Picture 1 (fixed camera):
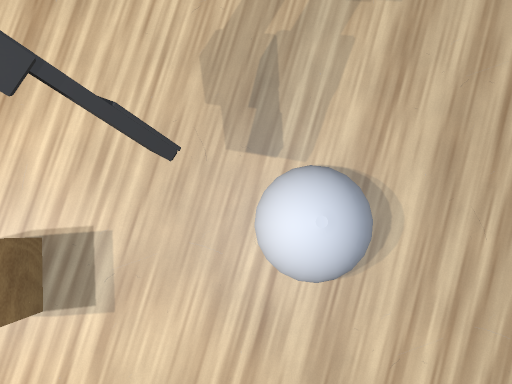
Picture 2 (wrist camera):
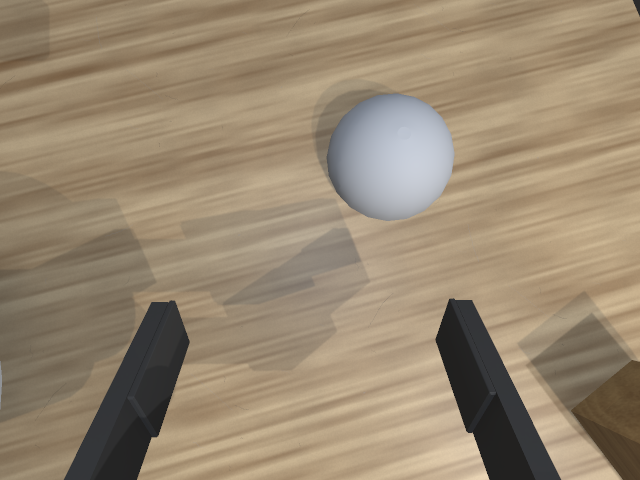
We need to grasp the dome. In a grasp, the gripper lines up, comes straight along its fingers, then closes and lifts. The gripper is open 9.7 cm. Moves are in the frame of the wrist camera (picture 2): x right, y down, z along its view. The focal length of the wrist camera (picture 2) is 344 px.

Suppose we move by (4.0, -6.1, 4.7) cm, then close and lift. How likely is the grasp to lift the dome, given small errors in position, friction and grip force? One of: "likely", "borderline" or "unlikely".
unlikely
